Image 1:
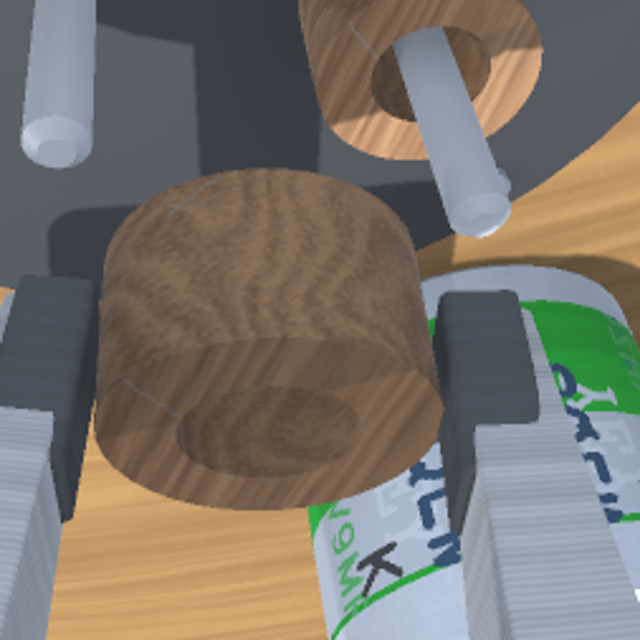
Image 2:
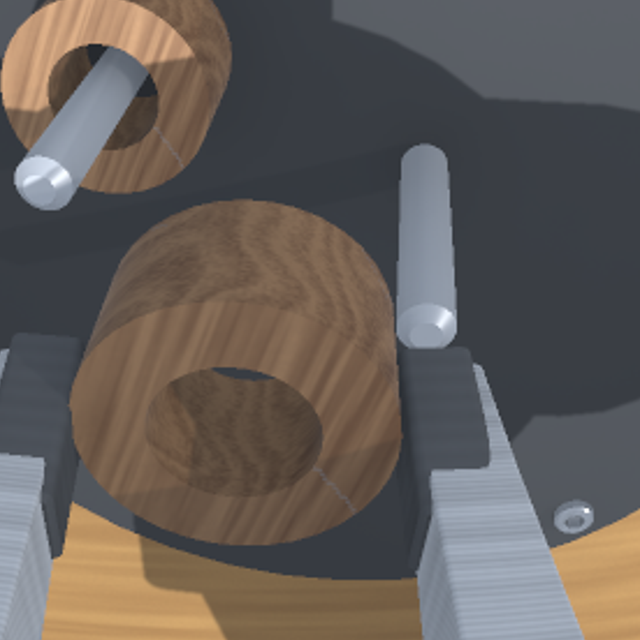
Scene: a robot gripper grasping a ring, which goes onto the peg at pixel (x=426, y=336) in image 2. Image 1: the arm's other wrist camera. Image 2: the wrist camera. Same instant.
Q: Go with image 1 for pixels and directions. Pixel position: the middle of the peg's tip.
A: (55, 153)

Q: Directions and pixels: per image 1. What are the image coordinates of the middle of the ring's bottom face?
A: (260, 271)

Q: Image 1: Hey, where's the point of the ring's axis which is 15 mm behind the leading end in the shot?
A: (269, 423)

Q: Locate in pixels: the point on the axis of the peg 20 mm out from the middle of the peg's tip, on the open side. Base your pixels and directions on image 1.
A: (47, 341)

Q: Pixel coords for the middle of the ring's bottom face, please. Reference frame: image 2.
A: (250, 321)

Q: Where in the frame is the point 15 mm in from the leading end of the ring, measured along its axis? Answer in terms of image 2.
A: (234, 427)

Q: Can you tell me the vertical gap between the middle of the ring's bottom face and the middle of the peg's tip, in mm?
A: 9 mm

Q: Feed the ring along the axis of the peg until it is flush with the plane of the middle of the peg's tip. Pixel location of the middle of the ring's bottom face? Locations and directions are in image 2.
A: (263, 270)

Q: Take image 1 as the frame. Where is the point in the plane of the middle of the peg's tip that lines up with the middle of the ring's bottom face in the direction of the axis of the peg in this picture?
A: (250, 198)

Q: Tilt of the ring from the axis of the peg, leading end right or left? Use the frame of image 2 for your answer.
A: left

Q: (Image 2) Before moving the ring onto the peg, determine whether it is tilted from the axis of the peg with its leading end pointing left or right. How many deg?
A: left, 3°

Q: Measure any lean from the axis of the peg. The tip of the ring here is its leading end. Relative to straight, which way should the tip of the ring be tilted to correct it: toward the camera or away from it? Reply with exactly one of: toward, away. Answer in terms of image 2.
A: toward

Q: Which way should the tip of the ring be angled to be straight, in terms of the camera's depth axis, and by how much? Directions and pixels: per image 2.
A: Toward the camera, 2°

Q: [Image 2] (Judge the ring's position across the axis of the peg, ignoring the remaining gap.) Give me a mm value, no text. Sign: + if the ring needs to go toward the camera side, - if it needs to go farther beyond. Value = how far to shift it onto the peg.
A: -6

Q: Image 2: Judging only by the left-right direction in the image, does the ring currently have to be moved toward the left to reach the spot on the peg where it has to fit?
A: No

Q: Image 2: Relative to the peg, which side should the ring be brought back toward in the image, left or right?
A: Right

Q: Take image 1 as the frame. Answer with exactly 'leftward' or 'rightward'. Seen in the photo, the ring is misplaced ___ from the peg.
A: rightward
